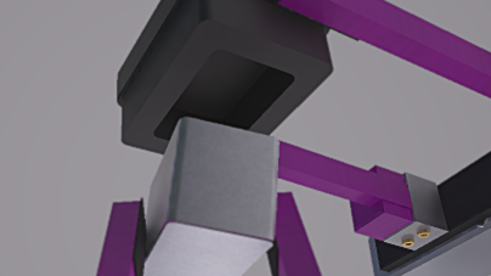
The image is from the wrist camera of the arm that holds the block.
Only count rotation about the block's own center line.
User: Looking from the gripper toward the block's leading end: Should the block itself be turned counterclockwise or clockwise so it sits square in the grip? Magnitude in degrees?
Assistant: 16.8° counterclockwise
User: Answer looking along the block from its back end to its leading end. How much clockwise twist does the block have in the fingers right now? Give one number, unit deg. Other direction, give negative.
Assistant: 16.8
